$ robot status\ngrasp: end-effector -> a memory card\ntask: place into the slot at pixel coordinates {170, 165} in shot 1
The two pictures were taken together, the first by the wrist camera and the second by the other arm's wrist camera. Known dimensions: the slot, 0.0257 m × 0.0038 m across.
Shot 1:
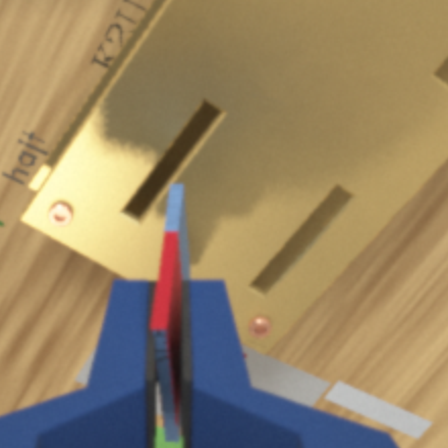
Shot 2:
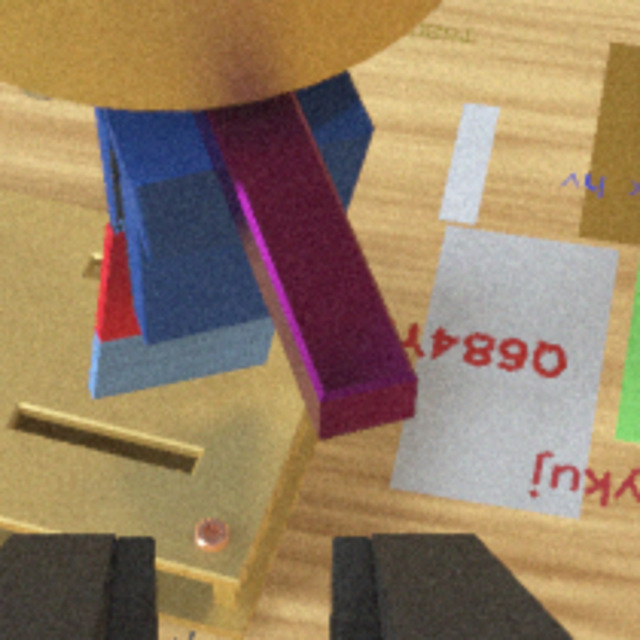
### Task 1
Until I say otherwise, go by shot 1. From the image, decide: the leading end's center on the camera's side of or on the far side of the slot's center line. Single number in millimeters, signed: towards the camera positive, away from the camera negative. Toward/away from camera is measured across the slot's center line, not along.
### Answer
-11.1
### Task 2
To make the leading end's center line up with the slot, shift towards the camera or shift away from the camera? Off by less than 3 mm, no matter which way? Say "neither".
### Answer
towards
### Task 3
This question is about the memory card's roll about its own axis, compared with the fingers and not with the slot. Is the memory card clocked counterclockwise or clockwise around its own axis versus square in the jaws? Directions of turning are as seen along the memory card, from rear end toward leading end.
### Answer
counterclockwise
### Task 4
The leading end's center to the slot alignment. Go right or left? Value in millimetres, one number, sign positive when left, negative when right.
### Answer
1.7
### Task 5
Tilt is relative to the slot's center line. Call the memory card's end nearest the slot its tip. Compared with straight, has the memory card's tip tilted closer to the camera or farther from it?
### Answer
Closer to the camera.
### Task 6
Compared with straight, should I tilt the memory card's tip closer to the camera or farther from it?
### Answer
Farther from the camera.
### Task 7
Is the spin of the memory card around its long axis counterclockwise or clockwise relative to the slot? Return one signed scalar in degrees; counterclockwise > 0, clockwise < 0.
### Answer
38.1
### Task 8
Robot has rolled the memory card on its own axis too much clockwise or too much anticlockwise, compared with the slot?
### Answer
anticlockwise
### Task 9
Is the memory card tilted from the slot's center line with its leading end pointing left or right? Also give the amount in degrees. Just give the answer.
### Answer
right, 4.9°
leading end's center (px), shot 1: (181,240)
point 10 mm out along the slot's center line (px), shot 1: (170,192)
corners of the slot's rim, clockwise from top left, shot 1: (204,101), (223,113), (139,223), (121,213)
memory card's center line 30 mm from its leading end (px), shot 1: (167,378)
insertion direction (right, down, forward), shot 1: [0.00, -0.47, 0.88]
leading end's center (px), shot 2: (178,376)
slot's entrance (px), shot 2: (104,438)
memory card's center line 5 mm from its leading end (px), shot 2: (182,353)
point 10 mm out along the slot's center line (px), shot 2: (97,390)
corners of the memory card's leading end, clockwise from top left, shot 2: (88,388), (260,352), (266,365), (93,400)
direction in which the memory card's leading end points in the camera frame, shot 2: [-0.14, 0.49, 0.86]
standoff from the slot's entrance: 6.6 mm
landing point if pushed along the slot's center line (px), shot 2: (181,408)
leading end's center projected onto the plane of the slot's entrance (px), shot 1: (181,220)
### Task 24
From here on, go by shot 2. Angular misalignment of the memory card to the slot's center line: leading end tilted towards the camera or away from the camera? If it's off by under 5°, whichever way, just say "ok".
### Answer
ok
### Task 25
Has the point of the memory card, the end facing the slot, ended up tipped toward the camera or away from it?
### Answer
Away from it
